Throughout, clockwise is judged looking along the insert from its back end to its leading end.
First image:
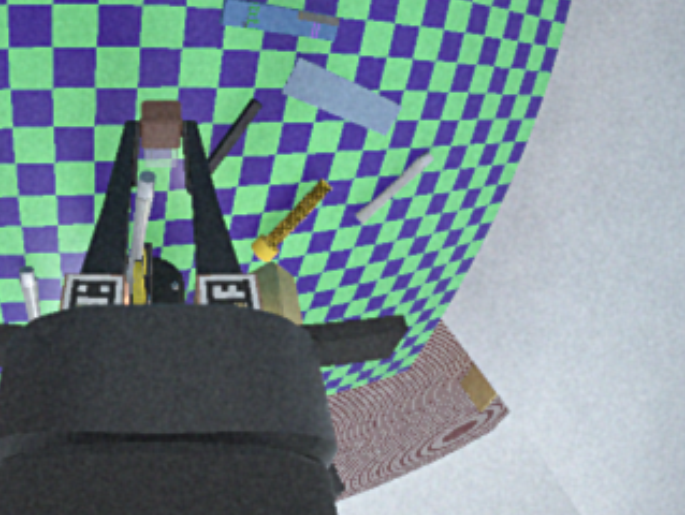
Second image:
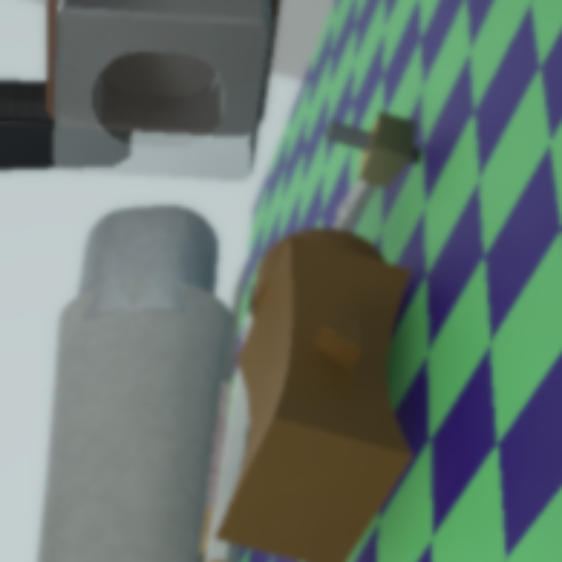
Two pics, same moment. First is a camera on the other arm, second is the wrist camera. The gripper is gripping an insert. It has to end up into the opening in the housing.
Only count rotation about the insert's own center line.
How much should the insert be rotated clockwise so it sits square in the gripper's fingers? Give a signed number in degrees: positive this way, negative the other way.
12
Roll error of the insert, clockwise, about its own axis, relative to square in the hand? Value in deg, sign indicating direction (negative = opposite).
-12
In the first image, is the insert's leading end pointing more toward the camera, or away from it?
toward
